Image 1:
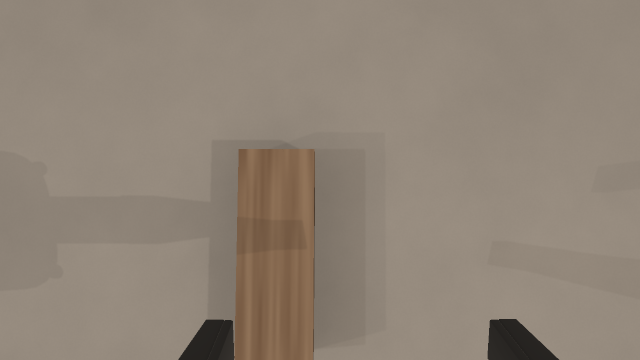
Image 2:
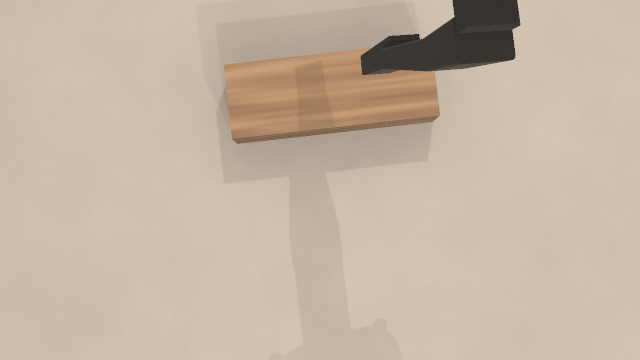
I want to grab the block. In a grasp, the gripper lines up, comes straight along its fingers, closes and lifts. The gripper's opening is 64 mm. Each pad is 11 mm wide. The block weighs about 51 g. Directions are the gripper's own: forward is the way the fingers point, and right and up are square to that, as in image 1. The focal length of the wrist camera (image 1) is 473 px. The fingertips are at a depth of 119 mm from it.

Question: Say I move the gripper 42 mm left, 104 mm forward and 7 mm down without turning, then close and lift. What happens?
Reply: It's held firmly, and lifts cleanly.

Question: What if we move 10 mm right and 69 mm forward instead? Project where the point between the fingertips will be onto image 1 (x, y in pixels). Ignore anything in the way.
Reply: (371, 249)

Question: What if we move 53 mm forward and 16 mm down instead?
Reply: (348, 305)

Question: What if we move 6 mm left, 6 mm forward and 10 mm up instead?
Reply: (336, 291)

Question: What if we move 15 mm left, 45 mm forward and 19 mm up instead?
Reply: (305, 220)

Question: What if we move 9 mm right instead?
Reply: (395, 338)

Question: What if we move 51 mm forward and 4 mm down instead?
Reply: (348, 277)

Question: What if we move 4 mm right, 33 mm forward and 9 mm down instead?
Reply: (365, 313)
